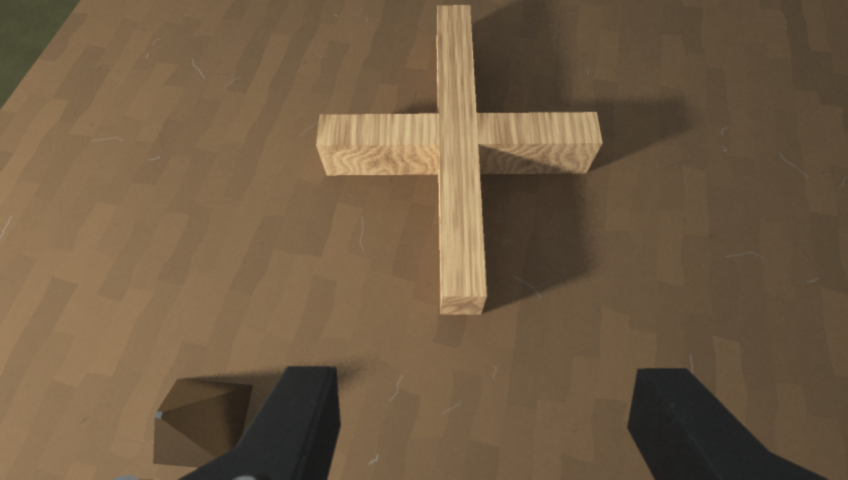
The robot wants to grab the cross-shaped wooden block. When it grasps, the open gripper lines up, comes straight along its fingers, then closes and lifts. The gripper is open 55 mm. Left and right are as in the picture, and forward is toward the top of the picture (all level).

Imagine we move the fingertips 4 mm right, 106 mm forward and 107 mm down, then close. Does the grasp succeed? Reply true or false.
true

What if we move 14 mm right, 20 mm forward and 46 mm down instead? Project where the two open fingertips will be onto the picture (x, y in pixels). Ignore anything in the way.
[419, 345] and [608, 345]

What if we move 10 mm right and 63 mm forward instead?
[401, 127] and [628, 126]
